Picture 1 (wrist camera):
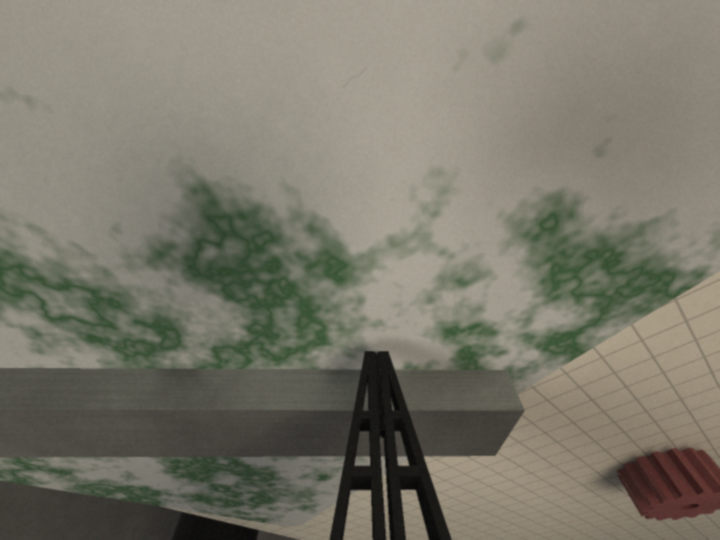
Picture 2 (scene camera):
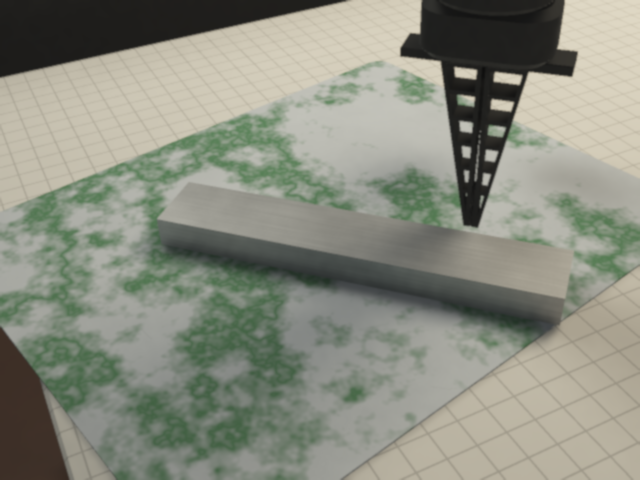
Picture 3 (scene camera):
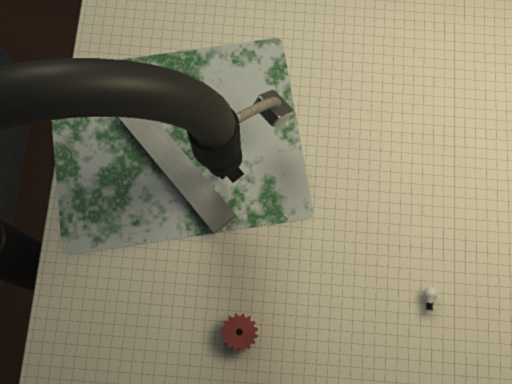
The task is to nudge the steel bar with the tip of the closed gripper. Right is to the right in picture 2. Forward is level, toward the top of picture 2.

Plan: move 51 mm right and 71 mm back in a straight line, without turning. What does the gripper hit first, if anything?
The steel bar
